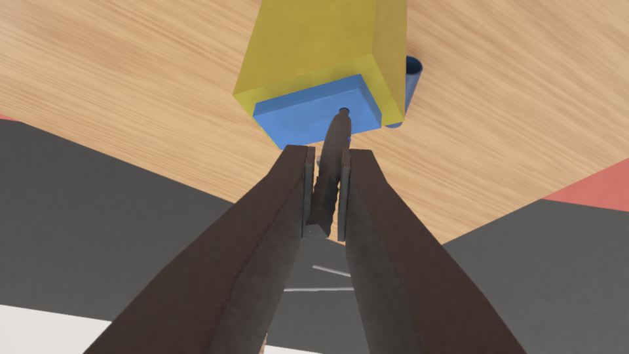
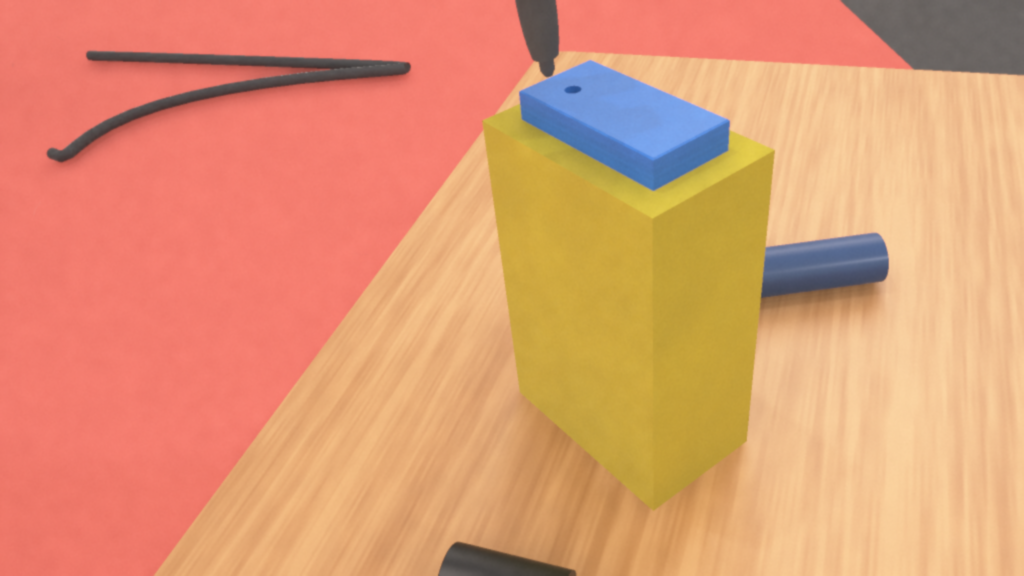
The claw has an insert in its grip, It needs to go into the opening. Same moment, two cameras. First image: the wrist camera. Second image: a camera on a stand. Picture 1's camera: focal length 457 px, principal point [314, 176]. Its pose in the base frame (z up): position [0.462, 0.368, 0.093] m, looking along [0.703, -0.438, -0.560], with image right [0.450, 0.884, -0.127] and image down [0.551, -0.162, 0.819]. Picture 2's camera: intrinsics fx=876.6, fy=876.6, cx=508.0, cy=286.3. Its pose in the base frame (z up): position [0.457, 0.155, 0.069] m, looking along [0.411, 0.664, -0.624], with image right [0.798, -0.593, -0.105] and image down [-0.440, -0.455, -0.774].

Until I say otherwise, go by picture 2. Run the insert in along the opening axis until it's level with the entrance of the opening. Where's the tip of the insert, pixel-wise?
[550, 93]
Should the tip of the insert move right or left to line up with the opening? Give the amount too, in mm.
right, 5 mm
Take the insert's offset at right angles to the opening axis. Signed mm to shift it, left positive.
-5 mm
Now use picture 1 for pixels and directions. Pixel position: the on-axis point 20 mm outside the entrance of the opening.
[339, 152]
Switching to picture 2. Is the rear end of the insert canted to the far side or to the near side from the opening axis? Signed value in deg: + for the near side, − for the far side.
5
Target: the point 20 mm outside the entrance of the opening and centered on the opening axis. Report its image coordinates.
[567, 8]
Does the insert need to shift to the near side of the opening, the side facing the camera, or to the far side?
far
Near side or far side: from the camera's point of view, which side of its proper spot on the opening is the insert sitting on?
Near side
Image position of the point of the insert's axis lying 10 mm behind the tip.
[541, 36]
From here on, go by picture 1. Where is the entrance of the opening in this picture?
[344, 111]
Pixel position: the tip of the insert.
[344, 110]
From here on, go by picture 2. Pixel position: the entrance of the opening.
[572, 89]
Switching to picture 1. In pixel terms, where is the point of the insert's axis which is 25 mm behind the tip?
[333, 160]
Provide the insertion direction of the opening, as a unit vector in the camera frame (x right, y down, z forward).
[0.13, -0.82, 0.56]
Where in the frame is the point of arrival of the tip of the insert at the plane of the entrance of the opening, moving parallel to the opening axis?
[345, 101]
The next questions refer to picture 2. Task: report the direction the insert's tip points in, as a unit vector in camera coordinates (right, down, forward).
[0.18, 0.71, 0.68]
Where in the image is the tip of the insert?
[548, 75]
